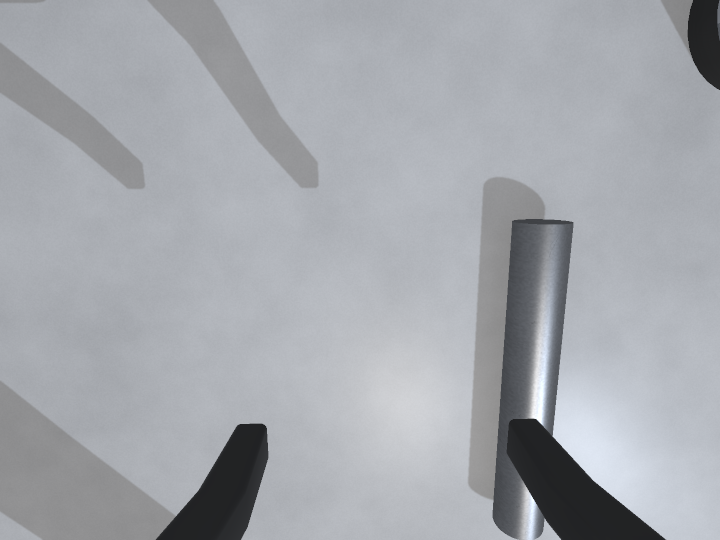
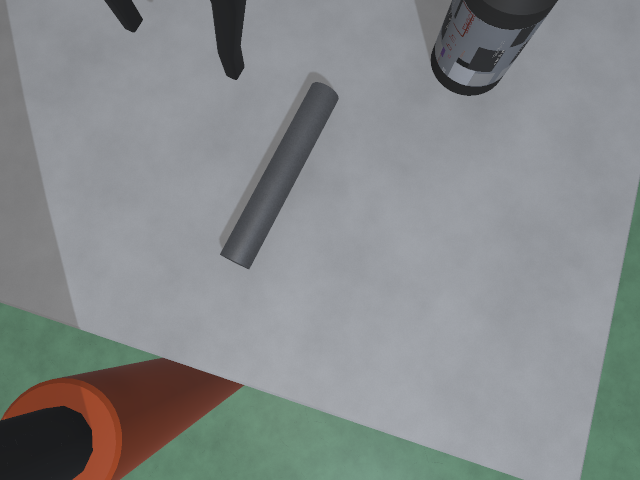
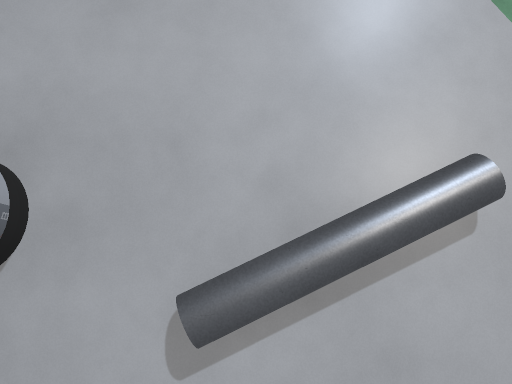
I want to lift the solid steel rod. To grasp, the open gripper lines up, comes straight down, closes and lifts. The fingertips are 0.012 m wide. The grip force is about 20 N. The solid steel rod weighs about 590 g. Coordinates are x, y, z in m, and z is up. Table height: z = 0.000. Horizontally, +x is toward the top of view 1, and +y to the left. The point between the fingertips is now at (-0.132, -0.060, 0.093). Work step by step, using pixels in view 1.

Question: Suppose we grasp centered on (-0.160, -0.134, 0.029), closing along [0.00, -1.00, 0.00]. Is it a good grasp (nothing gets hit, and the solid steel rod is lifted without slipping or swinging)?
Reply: Open fingertips: (467, 406) and (614, 403)
Their height above the table: 0.029 m
Way in: clear.
Between the pads: nothing. They close 0.004 m short of it.
Answer: No
